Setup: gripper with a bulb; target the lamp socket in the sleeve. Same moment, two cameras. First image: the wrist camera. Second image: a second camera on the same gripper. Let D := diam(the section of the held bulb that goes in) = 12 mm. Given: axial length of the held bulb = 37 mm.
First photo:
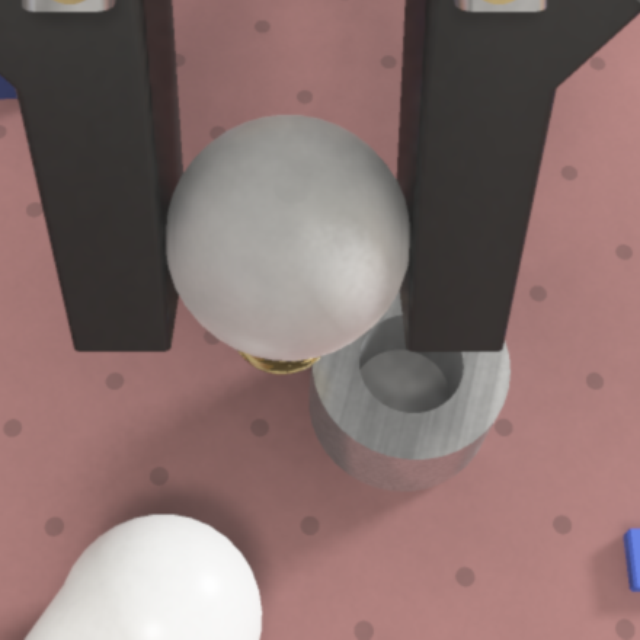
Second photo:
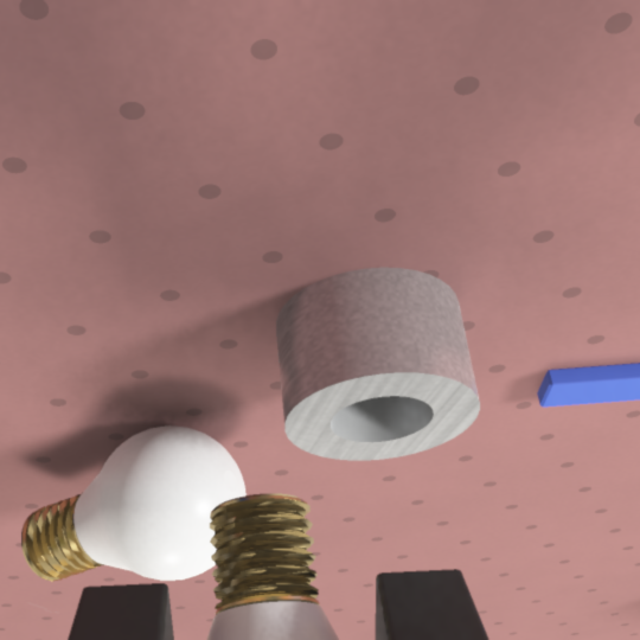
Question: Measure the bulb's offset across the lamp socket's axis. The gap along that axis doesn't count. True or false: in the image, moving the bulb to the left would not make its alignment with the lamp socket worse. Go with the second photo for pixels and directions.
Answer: False
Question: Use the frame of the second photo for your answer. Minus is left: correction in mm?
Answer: 16 mm
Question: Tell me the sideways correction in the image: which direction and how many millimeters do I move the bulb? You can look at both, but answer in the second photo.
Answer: Right, 16 mm
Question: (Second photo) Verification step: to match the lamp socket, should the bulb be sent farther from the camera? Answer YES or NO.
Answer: YES
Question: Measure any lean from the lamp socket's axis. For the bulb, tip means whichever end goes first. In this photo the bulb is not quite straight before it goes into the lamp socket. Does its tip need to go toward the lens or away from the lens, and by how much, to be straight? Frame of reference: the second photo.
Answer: Away from the lens, 4°
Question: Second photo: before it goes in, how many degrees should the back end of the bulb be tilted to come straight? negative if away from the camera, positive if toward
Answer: +4°
